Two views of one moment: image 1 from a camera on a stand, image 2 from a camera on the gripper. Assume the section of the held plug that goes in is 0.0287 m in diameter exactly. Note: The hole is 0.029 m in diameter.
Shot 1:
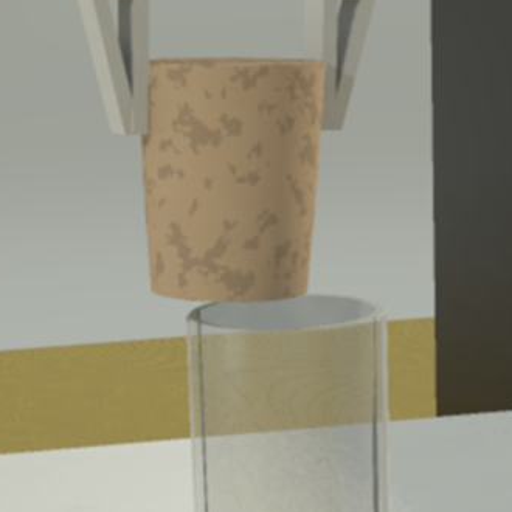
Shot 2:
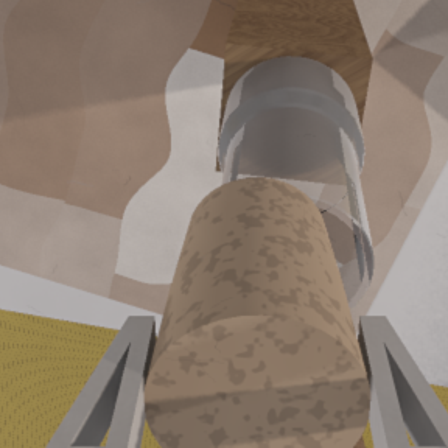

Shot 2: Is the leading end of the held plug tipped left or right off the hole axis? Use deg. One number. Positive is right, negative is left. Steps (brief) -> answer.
Leading end at (256, 237)
30 mm back along its center line: (257, 361)
If it were straight, that would be at (246, 363)
The difference has a component of 10.9 px right
At about 6.92 px/mm, that's 10.9 / 6.92 = 1.6 mm
Its tail end leans asin(1.6 / 30) = 3° that way, so its leading end points left
Answer: -3
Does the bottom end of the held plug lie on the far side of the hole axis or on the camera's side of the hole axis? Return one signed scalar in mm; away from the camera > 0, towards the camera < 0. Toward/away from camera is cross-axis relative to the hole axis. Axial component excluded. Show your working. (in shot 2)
Shot 2: leading end at (256, 237), hole at (290, 265)
Shot 1: leading end at (229, 290), hole at (285, 311)
Let g be the gap along the axis, d the offset away from shot 2's camera, and s the offset to the right in shot 2
s ≈ -6.7 mm
In shot 2 it looks -5.0 mm out along the axis: 0.62 g + 0.78 d + 0.03 s = -5.0
In shot 1 it looks 3.7 mm out along the axis: 0.98 g - 0.17 d + 0.07 s = 3.7
Solving: g = 2.8 mm, d = -8.4 mm
Answer: -8.4
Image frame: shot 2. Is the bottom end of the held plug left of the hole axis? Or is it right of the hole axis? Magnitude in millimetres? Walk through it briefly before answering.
Leading end at (256, 237), hole at (290, 265)
Gap along the axis ≈ 2.8 mm
Pushed straight in, it lands at (257, 228)
Its miss has a component of 34.5 px left
Scale that way ≈ 5.16 px/mm
Offset = 34.5 / 5.16 = 6.7 mm
Answer: 6.7 mm left
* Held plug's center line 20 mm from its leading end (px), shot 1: (230, 169)
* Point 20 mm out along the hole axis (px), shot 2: (290, 343)
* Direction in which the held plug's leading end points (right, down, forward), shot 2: [0.00, -0.35, 0.94]
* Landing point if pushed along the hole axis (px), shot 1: (229, 307)
